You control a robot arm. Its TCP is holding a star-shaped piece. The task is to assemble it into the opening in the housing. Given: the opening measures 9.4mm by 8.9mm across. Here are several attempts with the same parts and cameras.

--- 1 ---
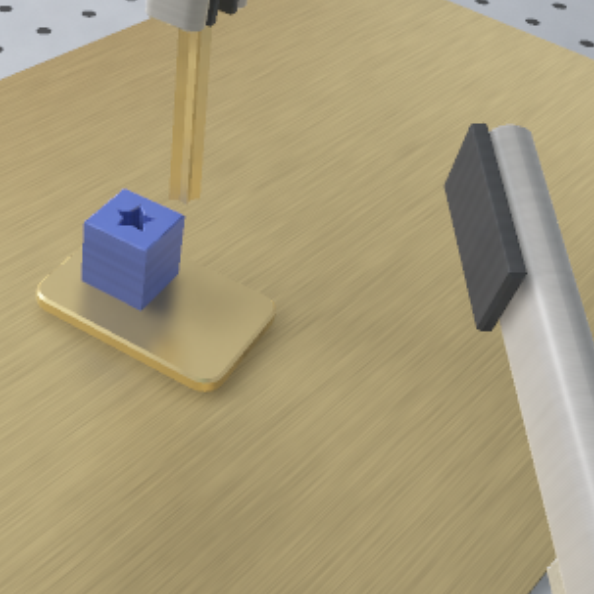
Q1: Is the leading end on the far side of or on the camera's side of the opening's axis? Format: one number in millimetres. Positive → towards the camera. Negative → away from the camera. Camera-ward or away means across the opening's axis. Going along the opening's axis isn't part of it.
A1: -4

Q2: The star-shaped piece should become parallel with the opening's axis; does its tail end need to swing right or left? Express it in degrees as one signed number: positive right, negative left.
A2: +2

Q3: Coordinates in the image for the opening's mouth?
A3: (135, 217)

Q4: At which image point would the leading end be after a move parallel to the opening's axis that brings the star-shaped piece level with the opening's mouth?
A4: (181, 211)

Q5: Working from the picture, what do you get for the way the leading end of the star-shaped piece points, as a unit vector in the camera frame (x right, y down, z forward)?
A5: [-0.03, 0.90, 0.43]

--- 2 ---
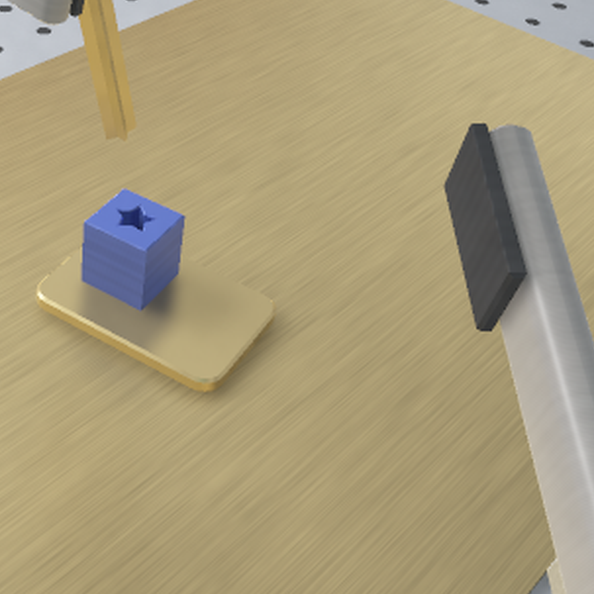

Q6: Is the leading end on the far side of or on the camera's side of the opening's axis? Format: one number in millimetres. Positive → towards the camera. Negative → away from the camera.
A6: -2

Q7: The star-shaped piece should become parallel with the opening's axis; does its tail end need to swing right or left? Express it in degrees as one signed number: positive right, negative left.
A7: +10

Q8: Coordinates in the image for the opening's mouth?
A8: (135, 217)

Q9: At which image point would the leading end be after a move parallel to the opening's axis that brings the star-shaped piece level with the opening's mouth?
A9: (113, 212)

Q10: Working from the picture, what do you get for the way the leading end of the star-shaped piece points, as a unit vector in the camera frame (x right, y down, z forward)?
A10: [0.13, 0.63, 0.77]

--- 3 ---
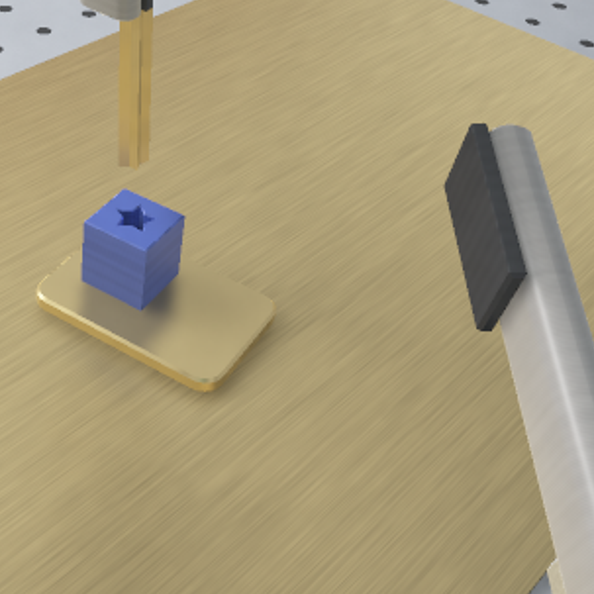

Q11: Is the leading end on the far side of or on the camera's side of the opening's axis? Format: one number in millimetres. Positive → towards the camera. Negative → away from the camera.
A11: -8

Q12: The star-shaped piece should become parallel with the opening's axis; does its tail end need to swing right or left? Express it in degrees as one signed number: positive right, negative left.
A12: +3

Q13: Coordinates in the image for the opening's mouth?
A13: (135, 217)

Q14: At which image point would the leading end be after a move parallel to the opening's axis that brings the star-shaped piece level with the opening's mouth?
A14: (129, 196)

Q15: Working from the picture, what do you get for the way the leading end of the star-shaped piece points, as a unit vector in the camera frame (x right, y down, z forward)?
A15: [0.00, 0.79, 0.61]

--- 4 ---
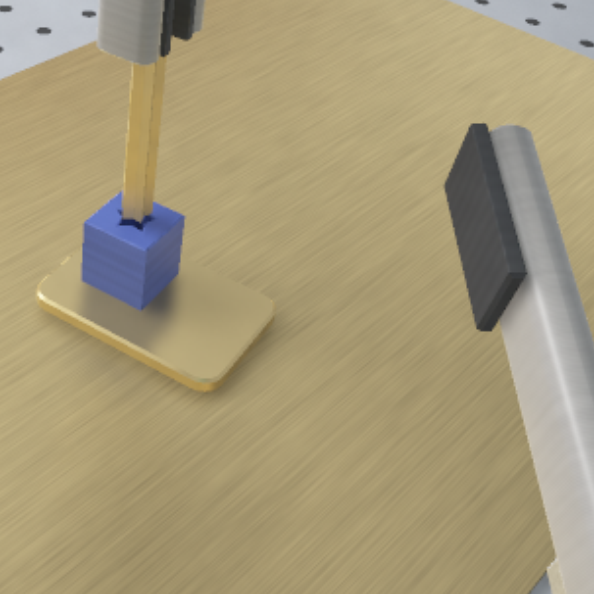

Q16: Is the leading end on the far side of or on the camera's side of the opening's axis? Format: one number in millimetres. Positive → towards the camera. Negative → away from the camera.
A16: 0

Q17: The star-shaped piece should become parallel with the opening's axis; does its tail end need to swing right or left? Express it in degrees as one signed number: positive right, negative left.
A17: 0

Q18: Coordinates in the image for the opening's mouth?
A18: (135, 217)

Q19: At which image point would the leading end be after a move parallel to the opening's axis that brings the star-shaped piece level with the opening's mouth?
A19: (135, 217)

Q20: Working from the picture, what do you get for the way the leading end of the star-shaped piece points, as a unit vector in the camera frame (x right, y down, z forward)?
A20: [-0.06, 0.85, 0.53]

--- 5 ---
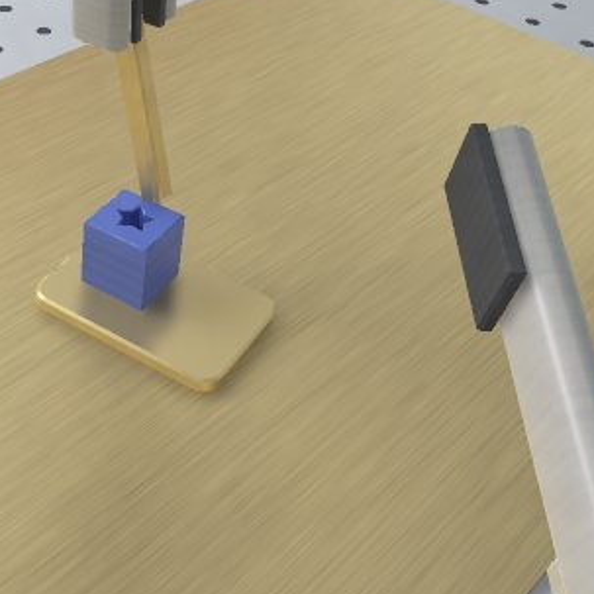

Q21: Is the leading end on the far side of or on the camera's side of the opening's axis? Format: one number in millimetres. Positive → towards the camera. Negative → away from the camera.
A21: -8

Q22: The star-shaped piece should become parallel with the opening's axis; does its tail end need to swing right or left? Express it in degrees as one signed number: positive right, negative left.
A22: +12

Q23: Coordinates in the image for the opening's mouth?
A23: (135, 217)

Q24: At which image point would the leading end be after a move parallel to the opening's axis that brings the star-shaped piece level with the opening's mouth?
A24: (155, 198)

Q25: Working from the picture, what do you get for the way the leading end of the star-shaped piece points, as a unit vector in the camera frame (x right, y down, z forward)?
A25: [0.16, 0.85, 0.51]

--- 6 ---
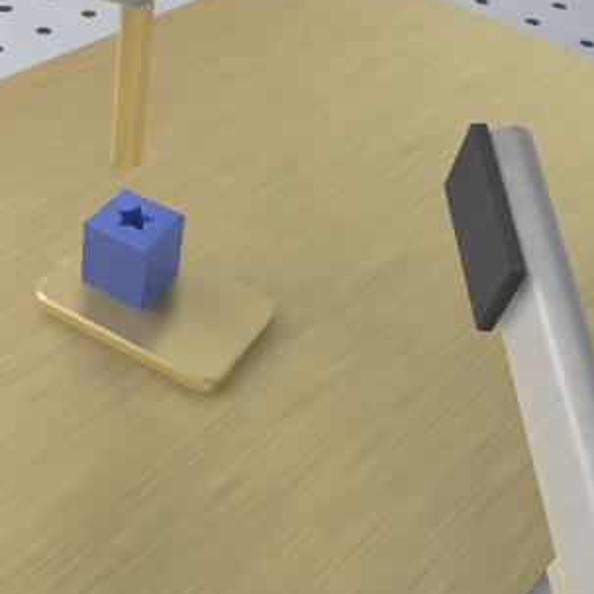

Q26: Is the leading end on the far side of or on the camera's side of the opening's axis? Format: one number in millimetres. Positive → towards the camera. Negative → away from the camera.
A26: -5

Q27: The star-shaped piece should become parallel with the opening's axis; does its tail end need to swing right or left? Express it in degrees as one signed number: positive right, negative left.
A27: 0

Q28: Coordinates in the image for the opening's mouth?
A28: (135, 217)

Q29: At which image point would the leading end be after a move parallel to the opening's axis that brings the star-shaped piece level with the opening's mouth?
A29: (122, 203)

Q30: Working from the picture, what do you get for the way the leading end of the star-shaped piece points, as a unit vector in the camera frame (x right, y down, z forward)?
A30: [-0.05, 0.85, 0.53]

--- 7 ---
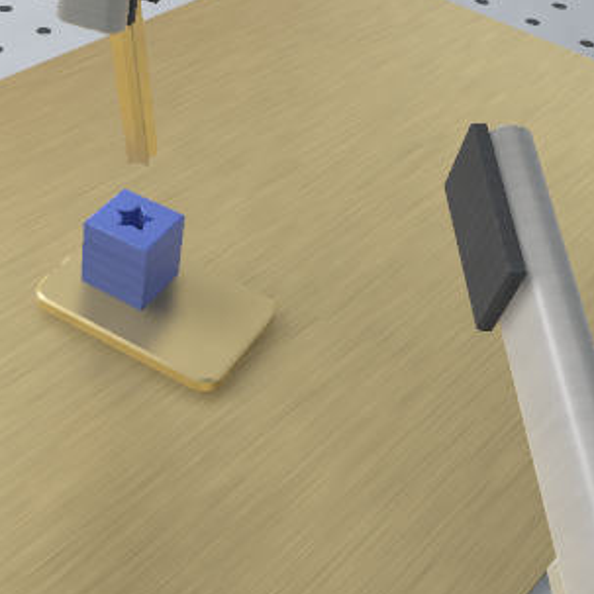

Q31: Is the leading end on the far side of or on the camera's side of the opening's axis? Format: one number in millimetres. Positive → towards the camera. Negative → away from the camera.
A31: -4

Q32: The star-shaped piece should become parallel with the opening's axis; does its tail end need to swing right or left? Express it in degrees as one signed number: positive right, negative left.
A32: +8

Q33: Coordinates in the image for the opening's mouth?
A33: (135, 217)

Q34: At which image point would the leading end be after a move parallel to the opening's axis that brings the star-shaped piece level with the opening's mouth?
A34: (136, 206)

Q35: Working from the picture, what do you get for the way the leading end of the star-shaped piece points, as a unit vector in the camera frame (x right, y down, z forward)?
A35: [0.10, 0.71, 0.70]

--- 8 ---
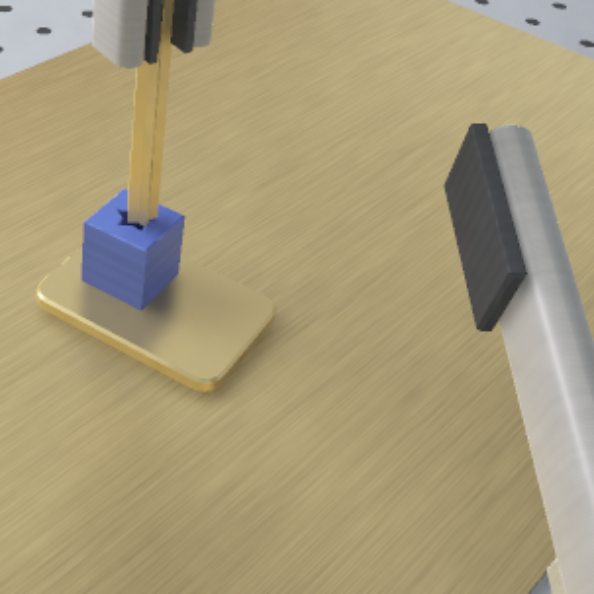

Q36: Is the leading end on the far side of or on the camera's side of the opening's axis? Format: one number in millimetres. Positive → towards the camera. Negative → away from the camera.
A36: +1

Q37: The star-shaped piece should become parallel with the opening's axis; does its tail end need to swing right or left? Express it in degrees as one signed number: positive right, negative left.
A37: +1

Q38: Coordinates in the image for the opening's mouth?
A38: (135, 217)

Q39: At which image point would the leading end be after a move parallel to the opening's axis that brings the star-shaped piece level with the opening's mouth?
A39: (140, 220)

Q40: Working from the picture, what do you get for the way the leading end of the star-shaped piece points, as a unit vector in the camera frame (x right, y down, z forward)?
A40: [-0.05, 0.84, 0.55]
